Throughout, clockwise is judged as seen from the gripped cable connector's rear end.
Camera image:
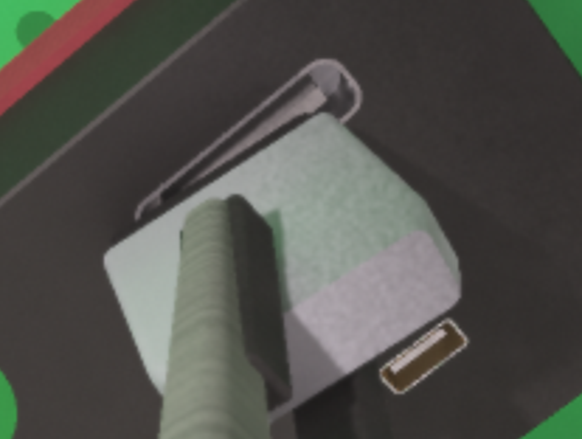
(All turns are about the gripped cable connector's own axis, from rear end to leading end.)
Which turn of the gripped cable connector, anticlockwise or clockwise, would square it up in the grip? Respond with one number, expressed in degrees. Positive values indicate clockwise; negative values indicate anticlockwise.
-9
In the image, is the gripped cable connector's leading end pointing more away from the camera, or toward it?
Away
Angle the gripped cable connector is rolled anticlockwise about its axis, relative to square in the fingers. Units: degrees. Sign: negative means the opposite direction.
-9
